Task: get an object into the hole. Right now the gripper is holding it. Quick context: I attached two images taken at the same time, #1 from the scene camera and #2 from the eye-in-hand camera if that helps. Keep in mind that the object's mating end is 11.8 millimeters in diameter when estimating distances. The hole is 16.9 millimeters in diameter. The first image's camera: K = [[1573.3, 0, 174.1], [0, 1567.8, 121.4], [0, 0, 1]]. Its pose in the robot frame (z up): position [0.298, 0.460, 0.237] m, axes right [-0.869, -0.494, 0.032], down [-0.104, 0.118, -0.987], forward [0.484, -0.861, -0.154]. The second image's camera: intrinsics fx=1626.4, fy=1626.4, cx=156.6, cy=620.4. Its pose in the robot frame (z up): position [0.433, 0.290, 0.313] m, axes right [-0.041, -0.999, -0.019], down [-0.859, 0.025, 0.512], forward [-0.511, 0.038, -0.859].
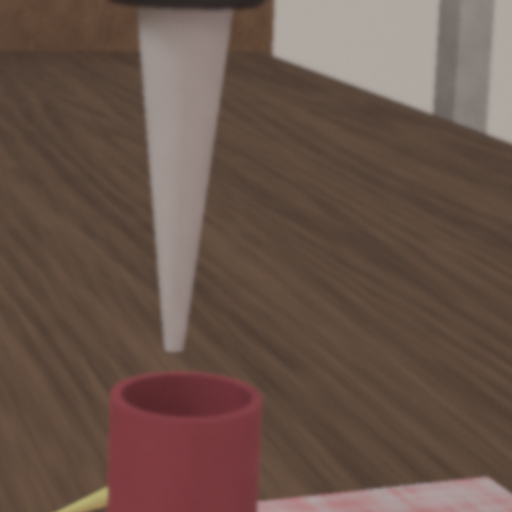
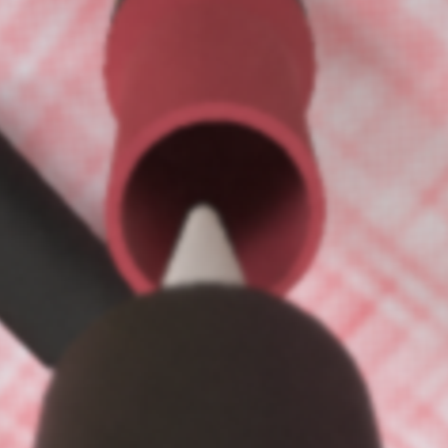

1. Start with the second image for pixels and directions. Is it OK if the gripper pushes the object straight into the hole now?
Yes. It's lined up and straight, so guide it straight in.
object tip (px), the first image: [173, 349]
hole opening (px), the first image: [186, 395]
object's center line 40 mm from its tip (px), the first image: [184, 37]
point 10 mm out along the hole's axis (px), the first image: [188, 319]
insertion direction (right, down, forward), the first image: [-0.03, 0.99, 0.15]
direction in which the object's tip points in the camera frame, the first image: [-0.03, 0.99, 0.15]
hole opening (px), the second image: [215, 216]
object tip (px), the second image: [203, 221]
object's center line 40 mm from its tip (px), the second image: [205, 411]
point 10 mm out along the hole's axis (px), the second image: [216, 252]
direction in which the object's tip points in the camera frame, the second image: [0.02, -0.51, 0.86]
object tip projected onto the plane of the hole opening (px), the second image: [202, 200]
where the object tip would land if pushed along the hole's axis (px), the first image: [172, 395]
